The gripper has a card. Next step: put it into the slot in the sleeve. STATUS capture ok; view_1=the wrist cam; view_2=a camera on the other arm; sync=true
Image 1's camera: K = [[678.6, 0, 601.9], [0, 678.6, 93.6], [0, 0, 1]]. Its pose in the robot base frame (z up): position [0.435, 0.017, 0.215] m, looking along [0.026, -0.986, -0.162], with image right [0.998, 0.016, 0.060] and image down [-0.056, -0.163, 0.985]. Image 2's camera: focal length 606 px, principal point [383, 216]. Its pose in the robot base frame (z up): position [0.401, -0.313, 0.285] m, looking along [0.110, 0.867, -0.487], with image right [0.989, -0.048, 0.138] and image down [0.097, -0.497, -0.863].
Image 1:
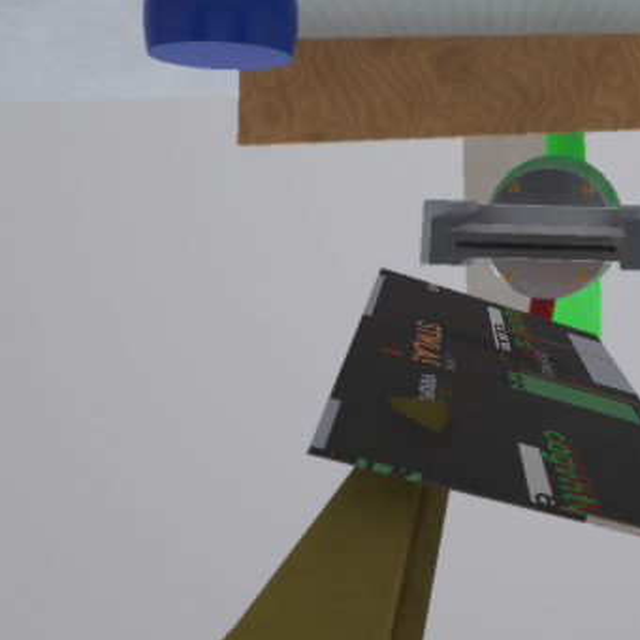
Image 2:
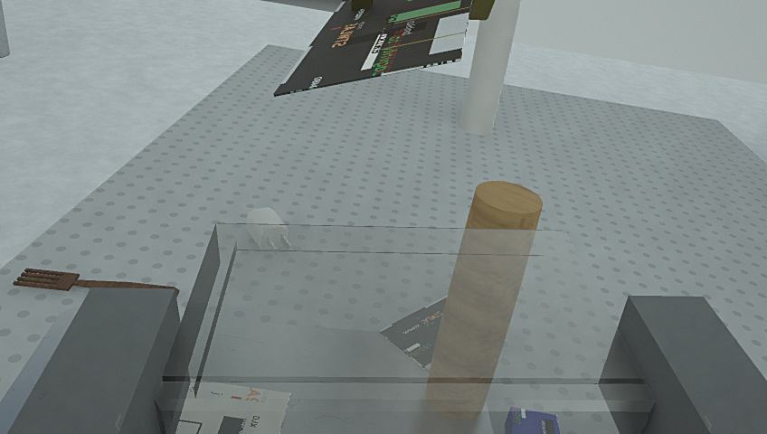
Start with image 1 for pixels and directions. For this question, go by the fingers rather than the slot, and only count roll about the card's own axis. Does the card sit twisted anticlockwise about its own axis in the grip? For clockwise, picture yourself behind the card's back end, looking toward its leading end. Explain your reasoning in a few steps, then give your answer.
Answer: Across its leading end, its midline runs from [386, 271] to [590, 334]
Square in the fingers, that would run from [378, 307] to [596, 300]
So it's rolled about 19° clockwise
So: no

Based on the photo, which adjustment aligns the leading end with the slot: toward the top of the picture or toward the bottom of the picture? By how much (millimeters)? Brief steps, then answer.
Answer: Leading end at [491, 303], slot at [535, 246]
Gap along the axis ≈ 69.8 mm
Pushed straight in, it lands at [520, 265]
Its miss has a component of 18.5 px toward the bottom of the picture
Scale that way ≈ 3.0 px/mm
Offset = 18.5 / 3.0 = 6.2 mm
So: 6.2 mm up

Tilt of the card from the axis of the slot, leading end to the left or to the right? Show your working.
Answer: Leading end at [491, 303]
50 mm back along its center line: [512, 386]
If it were straight, that would be at [448, 360]
The difference has a component of 63.3 px to the right
At about 6.06 px/mm, that's 63.3 / 6.06 = 10.4 mm
Its back end leans asin(10.4 / 50) = 12° that way, so its leading end points to the left
So: left

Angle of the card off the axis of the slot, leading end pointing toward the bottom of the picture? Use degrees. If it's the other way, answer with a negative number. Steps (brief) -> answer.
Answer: Leading end at [491, 303]
50 mm back along its center line: [512, 386]
If it were straight, that would be at [448, 360]
The difference has a component of 28.3 px toward the bottom of the picture
At about 6.29 px/mm, that's 28.3 / 6.29 = 4.5 mm
Its back end leans asin(4.5 / 50) = 5° that way, so its leading end points toward the top of the picture
So: -5

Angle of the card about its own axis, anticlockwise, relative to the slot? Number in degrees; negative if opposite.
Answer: -18

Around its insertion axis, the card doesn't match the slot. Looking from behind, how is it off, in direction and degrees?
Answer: Clockwise by 18°
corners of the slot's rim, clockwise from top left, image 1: [455, 241], [615, 245], [615, 252], [455, 247]
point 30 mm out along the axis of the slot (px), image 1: [527, 257]
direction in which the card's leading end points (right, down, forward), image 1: [-0.23, 0.03, 0.97]
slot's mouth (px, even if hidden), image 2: [392, 245]
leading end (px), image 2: [362, 78]
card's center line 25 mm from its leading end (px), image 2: [379, 45]
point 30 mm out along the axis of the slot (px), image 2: [385, 168]
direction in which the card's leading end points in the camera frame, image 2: [-0.18, 0.59, -0.79]
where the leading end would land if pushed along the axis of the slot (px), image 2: [367, 215]
